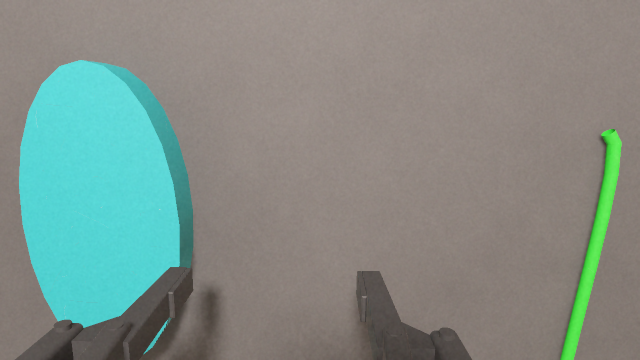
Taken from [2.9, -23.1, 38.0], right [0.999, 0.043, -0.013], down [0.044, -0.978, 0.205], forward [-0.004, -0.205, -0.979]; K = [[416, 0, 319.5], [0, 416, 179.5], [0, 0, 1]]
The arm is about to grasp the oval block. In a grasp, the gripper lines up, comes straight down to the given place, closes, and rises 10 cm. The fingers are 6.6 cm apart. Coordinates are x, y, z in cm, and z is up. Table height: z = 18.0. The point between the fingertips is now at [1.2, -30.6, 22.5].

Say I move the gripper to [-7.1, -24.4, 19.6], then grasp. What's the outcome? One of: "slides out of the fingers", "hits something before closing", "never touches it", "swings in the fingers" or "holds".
holds
